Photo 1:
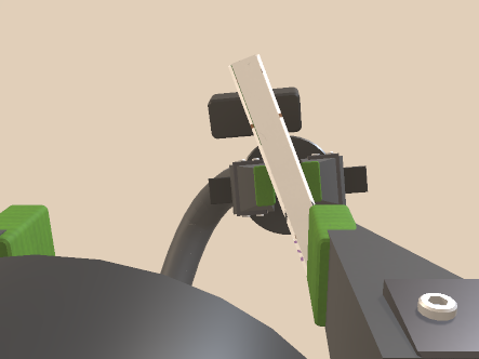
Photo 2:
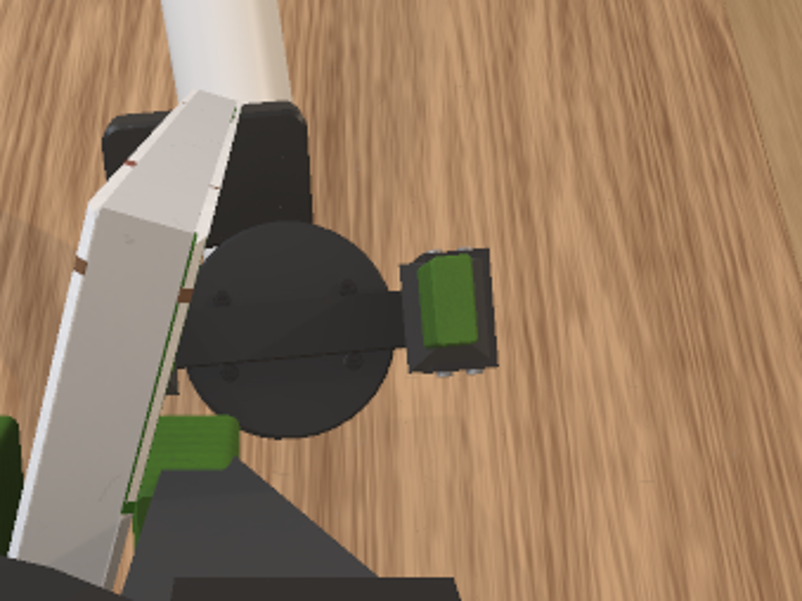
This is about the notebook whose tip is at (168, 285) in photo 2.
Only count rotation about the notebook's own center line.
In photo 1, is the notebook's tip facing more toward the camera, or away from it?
Toward
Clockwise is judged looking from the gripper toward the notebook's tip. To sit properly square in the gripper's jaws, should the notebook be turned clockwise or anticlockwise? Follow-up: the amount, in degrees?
Anticlockwise, 16.1°
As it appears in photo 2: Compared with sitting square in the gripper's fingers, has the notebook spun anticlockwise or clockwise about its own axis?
Clockwise
